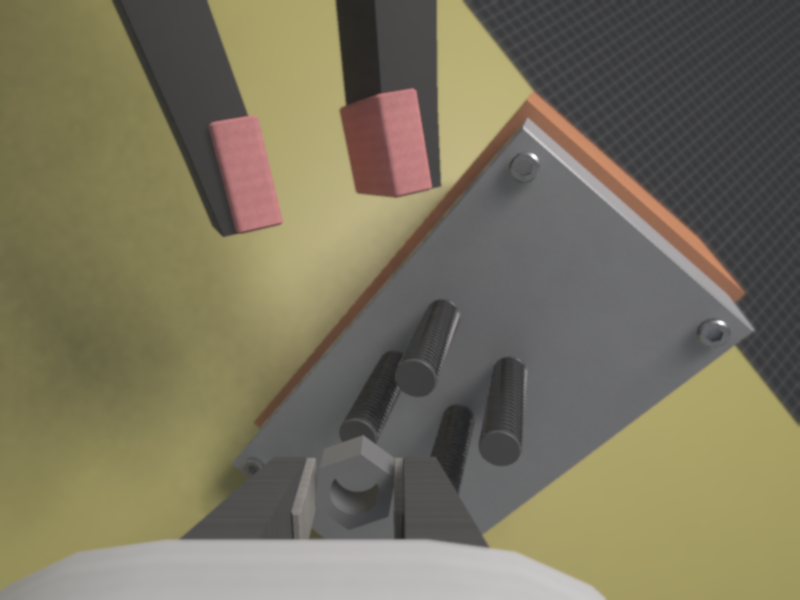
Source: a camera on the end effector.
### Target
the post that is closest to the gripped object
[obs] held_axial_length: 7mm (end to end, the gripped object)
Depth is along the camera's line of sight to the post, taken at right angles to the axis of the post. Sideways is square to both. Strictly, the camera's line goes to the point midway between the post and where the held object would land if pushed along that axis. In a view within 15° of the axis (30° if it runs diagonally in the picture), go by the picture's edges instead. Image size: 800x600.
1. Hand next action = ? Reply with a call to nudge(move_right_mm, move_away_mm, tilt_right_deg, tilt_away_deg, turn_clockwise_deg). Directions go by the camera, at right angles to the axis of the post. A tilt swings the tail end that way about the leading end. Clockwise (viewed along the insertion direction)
nudge(-2.9, -0.3, -10, 12, 0)
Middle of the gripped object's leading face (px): [357, 471]
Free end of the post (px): [357, 436]
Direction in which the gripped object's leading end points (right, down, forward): [0.00, -0.26, 0.97]
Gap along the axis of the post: 8 mm
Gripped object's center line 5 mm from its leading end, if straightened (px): [348, 489]
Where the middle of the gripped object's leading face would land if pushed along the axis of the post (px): [370, 444]
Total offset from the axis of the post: 3 mm
